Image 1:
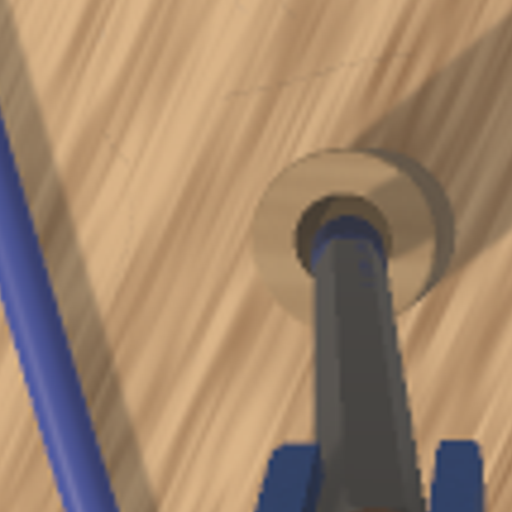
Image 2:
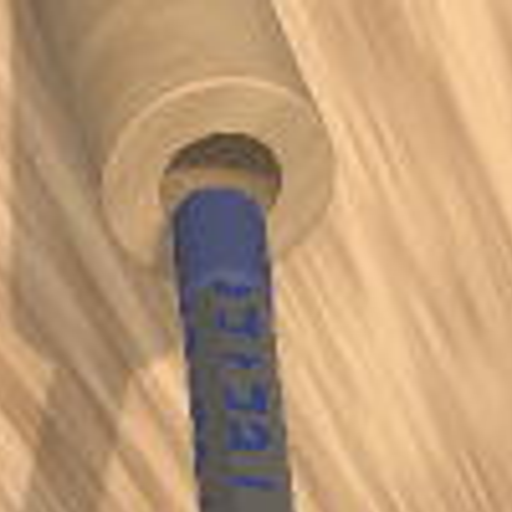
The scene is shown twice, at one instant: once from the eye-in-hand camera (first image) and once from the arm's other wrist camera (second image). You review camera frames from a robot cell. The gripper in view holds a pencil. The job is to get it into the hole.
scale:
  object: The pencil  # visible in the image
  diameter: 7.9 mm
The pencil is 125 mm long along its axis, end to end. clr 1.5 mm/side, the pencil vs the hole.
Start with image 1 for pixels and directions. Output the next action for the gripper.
Swing the pencil's rear end 7° to the left and 8° toward the top of the picture, pivoting on its leading end. Then slide it straight in.
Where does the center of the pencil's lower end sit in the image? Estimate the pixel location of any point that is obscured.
(348, 249)
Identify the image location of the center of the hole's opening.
(343, 241)
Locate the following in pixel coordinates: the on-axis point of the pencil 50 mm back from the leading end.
(357, 351)
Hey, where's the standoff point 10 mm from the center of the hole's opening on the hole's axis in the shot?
(333, 245)
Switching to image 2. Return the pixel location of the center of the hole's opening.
(220, 187)
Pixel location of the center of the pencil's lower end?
(218, 217)
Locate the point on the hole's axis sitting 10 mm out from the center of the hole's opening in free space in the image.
(251, 263)
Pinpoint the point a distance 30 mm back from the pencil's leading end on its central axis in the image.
(242, 465)
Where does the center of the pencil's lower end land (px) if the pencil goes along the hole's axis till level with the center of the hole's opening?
(207, 190)
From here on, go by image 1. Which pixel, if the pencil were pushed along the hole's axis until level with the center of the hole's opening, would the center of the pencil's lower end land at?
(351, 248)
